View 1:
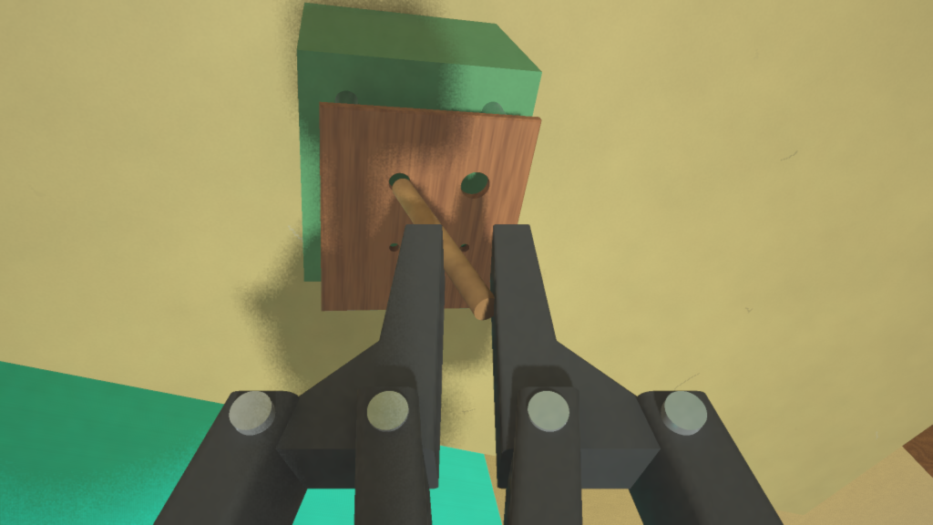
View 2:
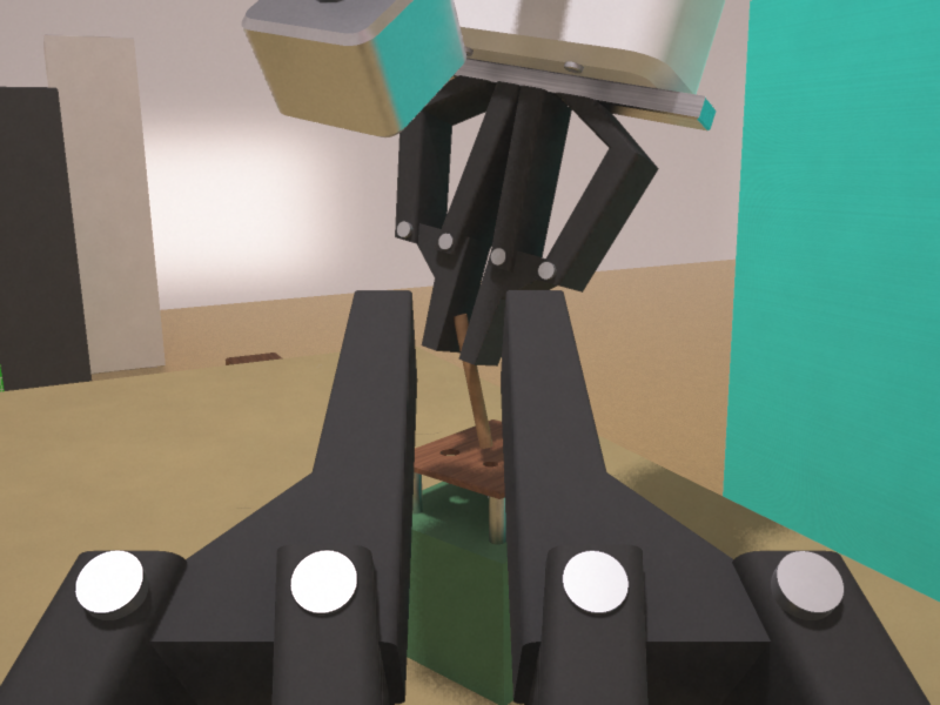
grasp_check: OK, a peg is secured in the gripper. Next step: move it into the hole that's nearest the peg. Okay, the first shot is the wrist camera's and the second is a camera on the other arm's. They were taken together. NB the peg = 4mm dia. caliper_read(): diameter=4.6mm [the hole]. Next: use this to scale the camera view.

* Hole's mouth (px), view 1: (399, 182)
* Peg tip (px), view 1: (401, 187)
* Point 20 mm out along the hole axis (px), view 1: (410, 235)
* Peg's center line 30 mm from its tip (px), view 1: (460, 271)
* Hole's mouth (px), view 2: (490, 464)
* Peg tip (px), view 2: (486, 446)
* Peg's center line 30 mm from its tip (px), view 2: (466, 348)
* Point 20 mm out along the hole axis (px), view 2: (490, 400)
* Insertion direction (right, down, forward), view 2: [0.02, 0.97, 0.22]
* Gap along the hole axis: 0.62 cm
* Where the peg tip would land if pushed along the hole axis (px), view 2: (486, 466)
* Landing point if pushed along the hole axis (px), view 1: (398, 173)

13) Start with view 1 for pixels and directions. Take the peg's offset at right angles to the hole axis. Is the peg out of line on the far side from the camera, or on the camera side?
On the camera side, 2.2 mm.

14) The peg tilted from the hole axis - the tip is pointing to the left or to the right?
Left

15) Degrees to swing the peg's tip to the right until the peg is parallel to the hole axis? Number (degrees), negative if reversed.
+12
